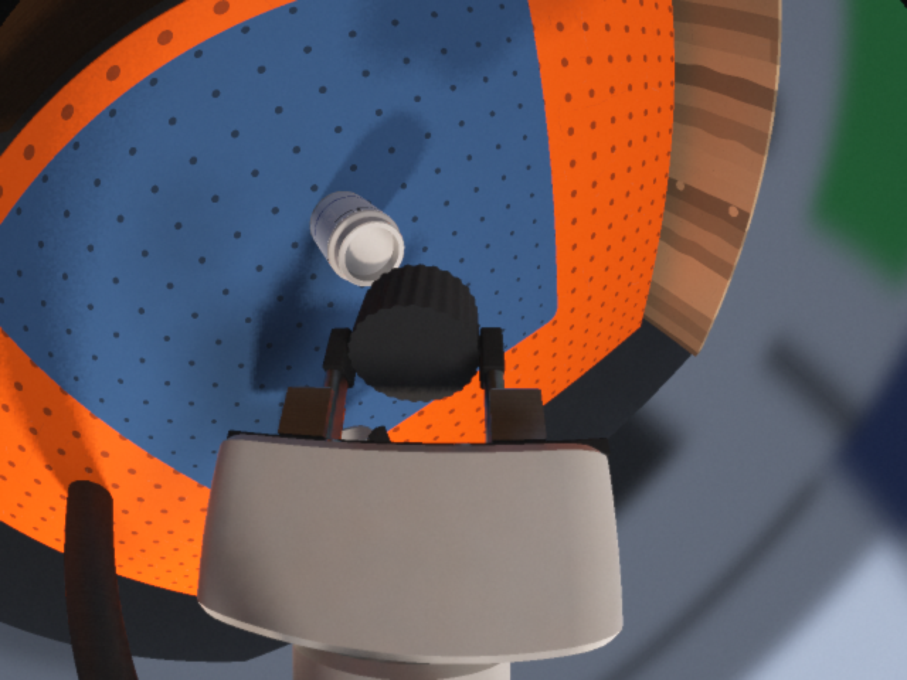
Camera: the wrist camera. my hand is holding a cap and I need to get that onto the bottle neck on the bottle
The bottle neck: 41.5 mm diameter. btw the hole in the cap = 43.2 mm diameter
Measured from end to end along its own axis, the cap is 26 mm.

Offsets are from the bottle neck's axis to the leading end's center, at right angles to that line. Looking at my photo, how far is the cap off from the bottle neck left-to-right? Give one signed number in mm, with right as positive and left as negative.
-7 mm
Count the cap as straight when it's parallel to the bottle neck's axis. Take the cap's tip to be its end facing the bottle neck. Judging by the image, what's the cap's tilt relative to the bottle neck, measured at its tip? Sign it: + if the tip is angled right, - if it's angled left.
33°
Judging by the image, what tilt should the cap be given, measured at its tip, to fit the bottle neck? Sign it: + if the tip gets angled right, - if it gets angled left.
-33°
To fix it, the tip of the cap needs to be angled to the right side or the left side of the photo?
It needs to be angled to the left side.
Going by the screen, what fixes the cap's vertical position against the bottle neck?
Bring it lower
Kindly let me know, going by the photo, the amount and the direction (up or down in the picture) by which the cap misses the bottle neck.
Up, 6 mm
